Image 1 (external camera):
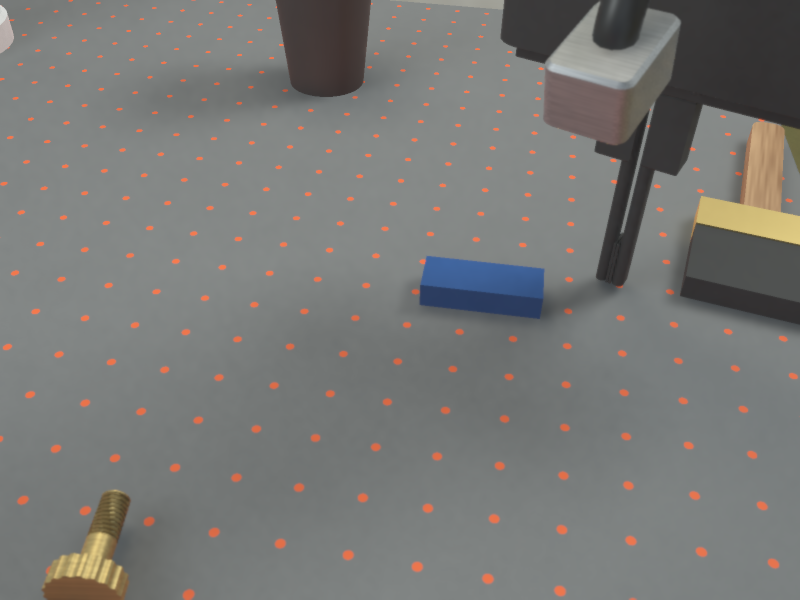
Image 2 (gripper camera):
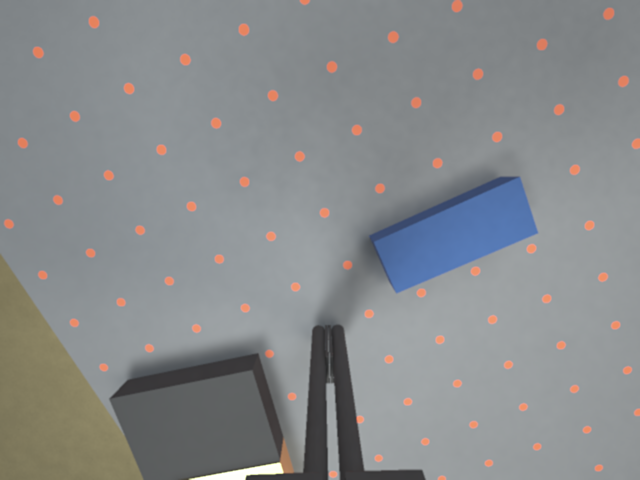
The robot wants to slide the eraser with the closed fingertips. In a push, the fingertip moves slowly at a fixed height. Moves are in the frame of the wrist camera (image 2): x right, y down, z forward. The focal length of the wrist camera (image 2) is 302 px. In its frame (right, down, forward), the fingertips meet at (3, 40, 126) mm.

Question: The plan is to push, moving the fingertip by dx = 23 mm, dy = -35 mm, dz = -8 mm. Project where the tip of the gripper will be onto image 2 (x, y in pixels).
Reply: (386, 253)

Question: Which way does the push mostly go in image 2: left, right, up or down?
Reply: up

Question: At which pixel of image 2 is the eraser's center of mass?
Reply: (448, 234)

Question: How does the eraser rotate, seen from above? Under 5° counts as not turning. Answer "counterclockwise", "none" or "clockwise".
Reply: clockwise

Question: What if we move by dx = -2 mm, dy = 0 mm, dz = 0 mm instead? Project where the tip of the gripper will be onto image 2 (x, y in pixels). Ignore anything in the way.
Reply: (323, 336)
